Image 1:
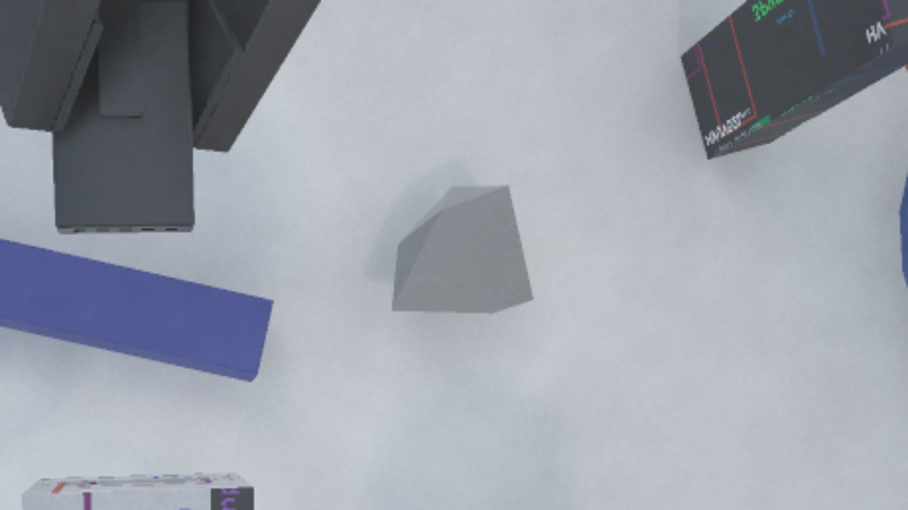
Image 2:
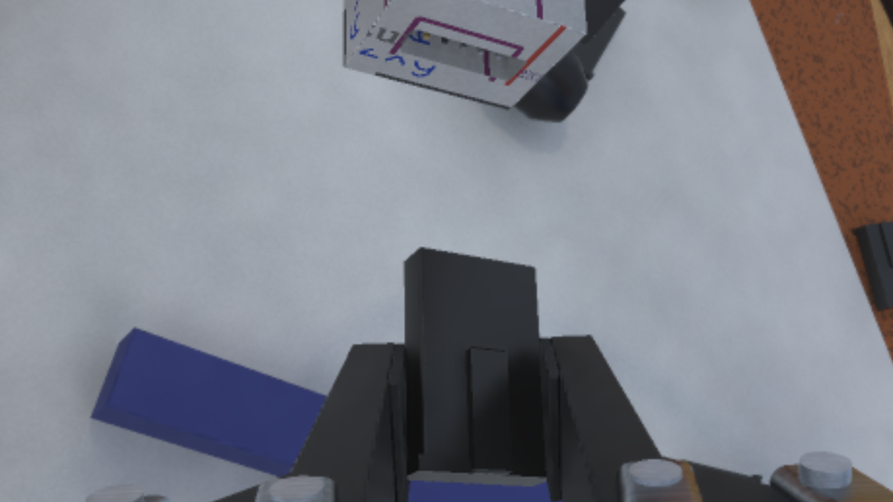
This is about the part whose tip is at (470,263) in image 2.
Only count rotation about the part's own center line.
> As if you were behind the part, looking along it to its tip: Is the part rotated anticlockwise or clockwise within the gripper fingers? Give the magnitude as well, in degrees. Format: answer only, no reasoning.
28.0 degrees clockwise

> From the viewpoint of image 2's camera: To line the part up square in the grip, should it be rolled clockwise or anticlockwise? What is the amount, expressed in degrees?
28.0 degrees anticlockwise

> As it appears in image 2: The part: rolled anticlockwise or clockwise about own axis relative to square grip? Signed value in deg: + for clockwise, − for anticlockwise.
28.0
